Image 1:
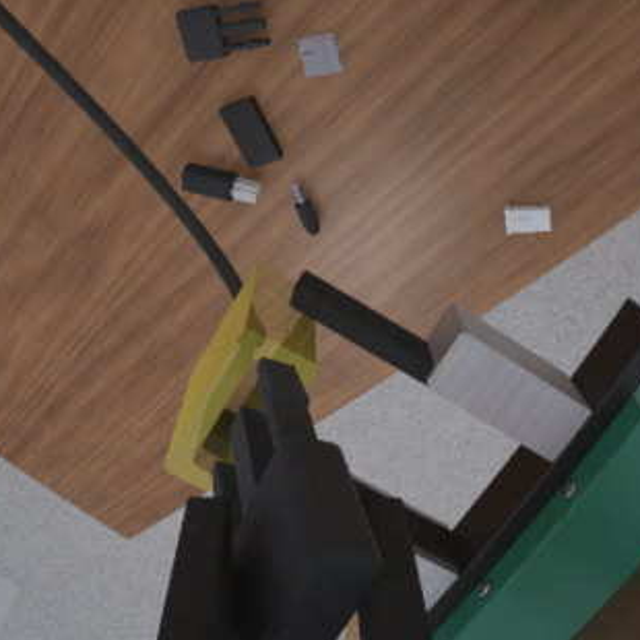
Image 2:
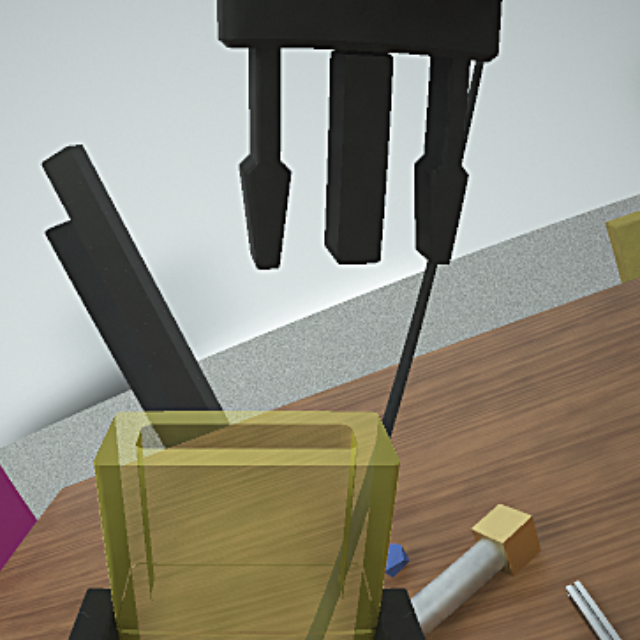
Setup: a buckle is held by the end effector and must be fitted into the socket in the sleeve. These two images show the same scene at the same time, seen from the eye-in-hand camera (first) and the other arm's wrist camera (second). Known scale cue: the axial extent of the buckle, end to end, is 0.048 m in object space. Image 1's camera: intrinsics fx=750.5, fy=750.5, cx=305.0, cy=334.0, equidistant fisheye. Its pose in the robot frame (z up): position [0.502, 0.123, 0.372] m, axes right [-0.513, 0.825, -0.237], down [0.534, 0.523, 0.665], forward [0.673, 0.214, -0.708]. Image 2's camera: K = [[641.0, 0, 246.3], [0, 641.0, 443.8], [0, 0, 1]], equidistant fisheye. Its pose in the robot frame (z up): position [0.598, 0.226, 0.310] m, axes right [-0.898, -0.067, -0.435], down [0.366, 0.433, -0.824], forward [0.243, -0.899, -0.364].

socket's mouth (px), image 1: (237, 420)
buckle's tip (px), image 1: (251, 421)
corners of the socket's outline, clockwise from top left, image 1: (255, 356), (289, 374), (222, 479), (190, 463)
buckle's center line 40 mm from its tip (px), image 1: (288, 600)
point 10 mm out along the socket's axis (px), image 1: (234, 445)
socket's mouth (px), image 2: (246, 435)
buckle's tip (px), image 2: (351, 256)
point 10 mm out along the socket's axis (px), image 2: (246, 361)
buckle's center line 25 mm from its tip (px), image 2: (361, 47)
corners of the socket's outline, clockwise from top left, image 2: (142, 424), (350, 424), (359, 448), (134, 448)
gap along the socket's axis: 22.6 mm
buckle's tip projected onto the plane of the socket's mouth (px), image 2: (342, 428)
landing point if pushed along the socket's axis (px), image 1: (258, 365)

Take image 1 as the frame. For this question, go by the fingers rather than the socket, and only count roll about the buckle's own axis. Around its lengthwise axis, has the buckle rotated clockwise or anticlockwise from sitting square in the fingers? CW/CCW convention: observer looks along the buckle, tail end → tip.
clockwise

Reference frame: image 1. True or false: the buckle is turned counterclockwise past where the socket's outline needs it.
True

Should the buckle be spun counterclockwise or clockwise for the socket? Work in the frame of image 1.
Clockwise

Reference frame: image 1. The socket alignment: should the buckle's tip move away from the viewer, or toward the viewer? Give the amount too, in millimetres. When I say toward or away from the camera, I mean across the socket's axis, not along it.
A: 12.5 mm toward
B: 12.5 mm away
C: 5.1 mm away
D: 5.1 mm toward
B

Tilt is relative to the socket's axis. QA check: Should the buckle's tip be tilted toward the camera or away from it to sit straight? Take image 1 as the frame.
The tip should be tilted 5° away from the camera.

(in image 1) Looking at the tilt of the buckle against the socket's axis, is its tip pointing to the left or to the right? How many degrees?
left, 10°

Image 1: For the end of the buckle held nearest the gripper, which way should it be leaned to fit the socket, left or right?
left
